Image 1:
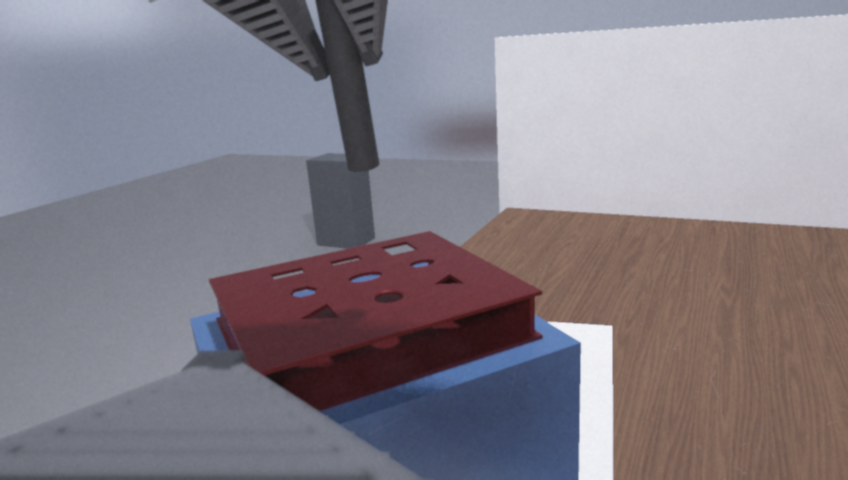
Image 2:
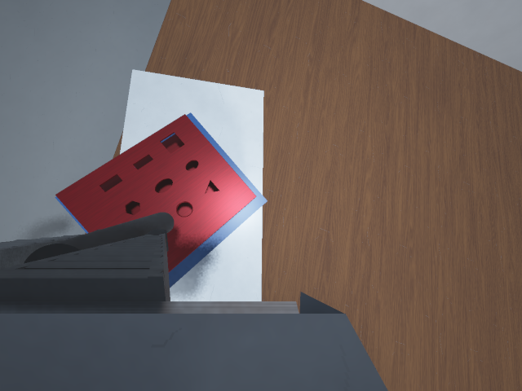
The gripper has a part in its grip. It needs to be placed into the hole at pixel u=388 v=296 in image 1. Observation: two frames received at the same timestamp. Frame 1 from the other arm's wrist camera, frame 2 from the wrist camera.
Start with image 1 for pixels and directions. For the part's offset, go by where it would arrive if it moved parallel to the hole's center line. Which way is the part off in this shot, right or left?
It's off to the left.

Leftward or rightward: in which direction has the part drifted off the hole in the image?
Leftward

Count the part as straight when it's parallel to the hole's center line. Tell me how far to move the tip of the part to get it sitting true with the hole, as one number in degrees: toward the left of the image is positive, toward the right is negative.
4.2°

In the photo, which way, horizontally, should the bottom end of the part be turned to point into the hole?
Left

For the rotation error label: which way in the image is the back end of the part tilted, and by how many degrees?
Left, 4.2°

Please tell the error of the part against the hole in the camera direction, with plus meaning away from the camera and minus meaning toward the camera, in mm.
-14.0 mm

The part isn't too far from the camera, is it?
No, it isn't.

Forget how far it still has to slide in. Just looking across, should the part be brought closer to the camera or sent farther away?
farther away

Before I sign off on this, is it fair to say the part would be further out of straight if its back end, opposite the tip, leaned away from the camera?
No

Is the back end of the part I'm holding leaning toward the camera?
Yes.
